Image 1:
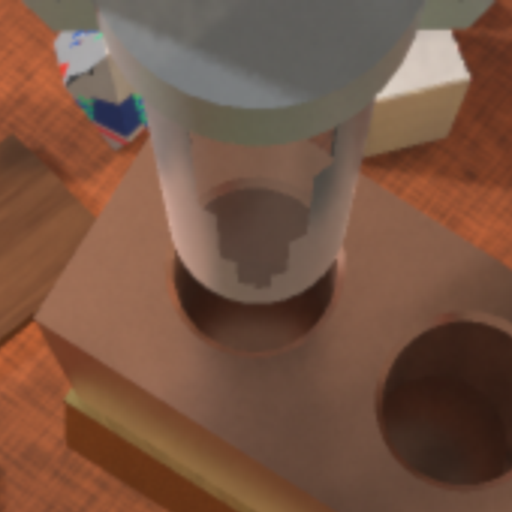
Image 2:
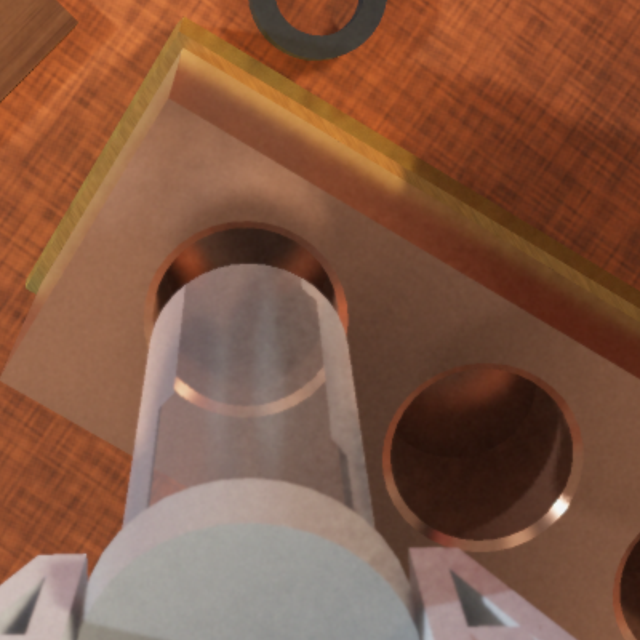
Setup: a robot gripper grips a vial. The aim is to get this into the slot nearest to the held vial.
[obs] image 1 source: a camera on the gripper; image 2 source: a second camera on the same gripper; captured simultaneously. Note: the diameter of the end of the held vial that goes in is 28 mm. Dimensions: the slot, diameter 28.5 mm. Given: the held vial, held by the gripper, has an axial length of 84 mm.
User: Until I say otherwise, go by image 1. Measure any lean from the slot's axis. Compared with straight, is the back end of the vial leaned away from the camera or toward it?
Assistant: Toward the camera

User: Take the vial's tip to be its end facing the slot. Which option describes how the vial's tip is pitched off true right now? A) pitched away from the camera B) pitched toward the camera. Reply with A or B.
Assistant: A

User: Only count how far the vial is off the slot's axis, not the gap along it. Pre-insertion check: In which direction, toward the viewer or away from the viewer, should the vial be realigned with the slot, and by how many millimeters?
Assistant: Toward the viewer, 1.1 mm

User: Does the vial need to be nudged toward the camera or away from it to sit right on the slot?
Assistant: Toward it
